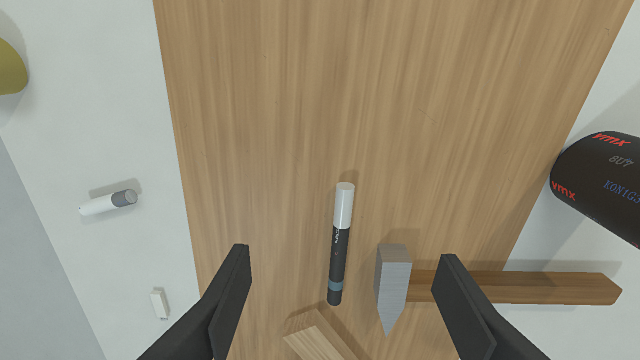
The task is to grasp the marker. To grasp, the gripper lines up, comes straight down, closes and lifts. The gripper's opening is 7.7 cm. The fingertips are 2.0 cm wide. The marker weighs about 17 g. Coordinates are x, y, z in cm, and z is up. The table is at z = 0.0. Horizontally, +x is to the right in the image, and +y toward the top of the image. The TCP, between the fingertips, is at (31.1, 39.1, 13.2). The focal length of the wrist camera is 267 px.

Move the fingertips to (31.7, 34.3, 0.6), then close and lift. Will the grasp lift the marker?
Yes

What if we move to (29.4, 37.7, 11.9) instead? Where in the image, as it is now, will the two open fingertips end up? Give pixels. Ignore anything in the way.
(226, 264) and (384, 272)

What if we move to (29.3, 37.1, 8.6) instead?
(244, 233) and (371, 239)

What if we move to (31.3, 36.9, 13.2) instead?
(260, 300) and (430, 308)

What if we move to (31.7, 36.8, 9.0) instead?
(283, 242) and (413, 248)

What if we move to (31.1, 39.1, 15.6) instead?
(231, 313) and (461, 325)

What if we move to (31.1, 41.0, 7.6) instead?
(272, 167) and (406, 173)
